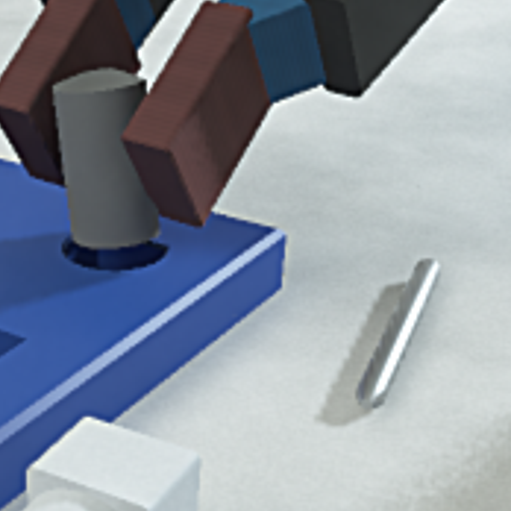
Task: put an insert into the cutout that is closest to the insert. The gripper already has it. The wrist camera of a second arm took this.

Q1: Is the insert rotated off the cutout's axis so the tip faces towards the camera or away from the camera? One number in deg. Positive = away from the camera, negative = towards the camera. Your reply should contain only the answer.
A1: -5.1
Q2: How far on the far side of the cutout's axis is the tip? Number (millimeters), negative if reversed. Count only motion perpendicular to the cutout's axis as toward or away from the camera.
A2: 2
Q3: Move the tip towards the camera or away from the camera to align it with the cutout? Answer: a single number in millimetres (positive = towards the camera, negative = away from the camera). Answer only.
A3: 2
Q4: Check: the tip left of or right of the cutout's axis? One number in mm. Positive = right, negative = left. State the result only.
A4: 1
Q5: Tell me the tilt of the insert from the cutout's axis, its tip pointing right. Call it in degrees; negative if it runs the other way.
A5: 7.0
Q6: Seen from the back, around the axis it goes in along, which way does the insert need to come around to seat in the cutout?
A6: Counterclockwise
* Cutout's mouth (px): [114, 247]
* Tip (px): [119, 231]
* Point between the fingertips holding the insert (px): [92, 165]
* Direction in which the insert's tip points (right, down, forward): [0.15, 0.88, 0.45]
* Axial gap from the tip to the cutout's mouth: 3 mm
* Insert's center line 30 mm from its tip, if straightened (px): [122, 82]
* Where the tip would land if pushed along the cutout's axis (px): [118, 244]
